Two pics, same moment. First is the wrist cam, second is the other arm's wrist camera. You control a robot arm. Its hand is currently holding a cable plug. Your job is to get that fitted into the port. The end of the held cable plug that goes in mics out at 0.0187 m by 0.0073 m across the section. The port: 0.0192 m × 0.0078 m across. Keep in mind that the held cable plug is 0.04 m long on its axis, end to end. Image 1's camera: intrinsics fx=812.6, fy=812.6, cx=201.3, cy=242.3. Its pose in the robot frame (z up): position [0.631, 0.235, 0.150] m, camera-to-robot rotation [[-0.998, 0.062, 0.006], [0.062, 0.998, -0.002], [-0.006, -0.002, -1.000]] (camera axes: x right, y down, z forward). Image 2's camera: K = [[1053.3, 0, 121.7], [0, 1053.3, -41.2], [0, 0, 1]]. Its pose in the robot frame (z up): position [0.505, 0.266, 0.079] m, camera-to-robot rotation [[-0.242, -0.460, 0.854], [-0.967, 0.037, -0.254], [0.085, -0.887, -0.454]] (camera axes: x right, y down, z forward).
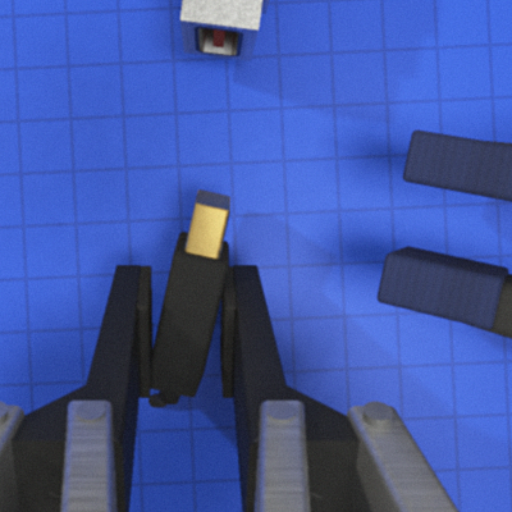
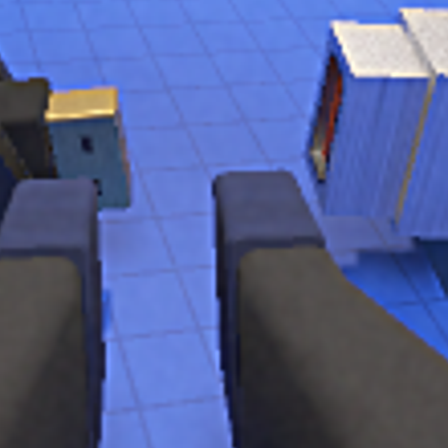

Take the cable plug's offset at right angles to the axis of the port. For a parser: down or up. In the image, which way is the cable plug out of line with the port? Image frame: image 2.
down

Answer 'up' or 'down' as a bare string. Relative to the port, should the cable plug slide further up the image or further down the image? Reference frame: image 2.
up

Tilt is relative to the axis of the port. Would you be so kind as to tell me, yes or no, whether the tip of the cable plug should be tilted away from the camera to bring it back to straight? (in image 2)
Yes

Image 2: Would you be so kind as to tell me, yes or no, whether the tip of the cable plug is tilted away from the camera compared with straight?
No

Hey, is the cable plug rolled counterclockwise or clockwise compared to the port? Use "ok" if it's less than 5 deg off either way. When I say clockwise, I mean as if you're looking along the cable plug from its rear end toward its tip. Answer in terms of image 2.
ok

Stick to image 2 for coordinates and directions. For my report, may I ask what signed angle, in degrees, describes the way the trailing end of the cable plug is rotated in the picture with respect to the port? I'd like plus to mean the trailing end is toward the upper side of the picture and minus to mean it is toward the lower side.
-7°

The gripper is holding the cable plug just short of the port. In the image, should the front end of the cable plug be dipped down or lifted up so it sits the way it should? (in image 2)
down
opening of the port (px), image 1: (218, 42)
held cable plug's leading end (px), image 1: (213, 199)
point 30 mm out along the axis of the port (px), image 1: (199, 188)
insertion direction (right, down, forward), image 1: [0.13, -0.99, 0.00]
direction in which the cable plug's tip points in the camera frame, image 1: [0.21, -0.95, -0.22]
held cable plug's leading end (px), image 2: (124, 147)
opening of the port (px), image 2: (326, 118)
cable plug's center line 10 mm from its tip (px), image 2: (59, 153)
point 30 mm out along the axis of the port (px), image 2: (135, 111)
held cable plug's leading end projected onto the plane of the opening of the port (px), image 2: (326, 154)
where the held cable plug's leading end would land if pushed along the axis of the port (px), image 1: (232, 49)

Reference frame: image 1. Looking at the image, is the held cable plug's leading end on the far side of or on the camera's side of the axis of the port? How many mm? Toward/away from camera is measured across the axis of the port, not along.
4.5 mm to the far side

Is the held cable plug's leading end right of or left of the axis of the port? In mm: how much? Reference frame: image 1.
3.2 mm right

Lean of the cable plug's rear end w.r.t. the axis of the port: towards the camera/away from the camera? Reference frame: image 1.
away

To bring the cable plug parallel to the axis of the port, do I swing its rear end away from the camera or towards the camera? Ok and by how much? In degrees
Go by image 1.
13 deg towards
